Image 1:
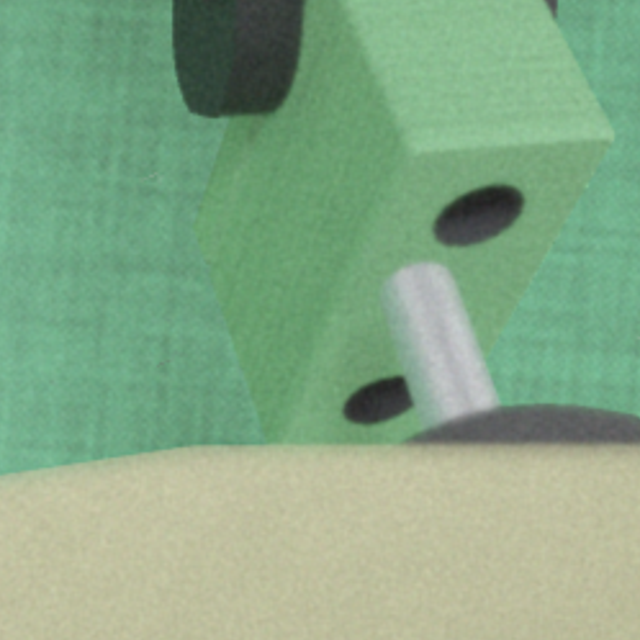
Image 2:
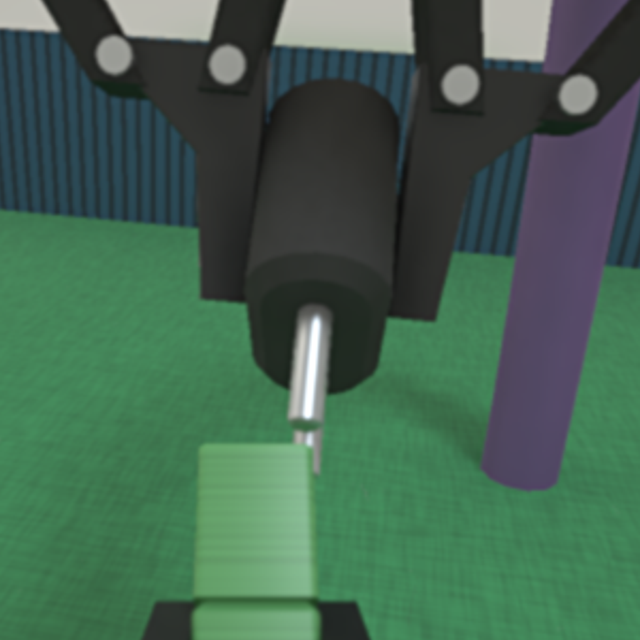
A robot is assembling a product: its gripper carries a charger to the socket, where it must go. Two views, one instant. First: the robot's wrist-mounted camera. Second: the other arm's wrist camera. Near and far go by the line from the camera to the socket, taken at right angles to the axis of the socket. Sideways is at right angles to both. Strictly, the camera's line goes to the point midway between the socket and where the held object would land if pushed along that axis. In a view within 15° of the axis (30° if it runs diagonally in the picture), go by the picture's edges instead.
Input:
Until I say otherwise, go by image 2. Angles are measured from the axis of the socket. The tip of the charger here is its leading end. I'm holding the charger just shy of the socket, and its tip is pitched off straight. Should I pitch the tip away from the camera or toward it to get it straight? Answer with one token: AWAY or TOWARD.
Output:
TOWARD
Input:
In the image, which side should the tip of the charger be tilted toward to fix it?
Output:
Right
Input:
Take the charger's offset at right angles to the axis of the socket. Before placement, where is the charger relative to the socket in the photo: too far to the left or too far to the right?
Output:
It's too far to the right.
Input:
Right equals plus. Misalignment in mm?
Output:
6.6 mm
